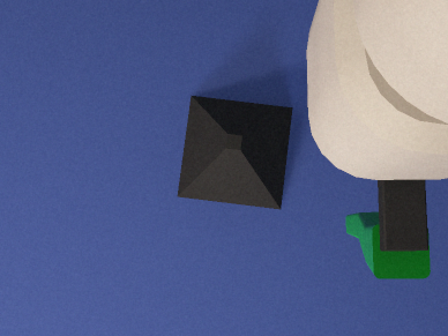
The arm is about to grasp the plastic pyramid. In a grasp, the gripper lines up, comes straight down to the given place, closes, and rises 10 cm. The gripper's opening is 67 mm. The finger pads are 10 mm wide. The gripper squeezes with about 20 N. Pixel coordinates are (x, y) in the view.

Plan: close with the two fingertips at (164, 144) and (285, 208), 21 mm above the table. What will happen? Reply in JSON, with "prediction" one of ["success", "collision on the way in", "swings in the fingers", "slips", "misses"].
{"prediction": "slips"}
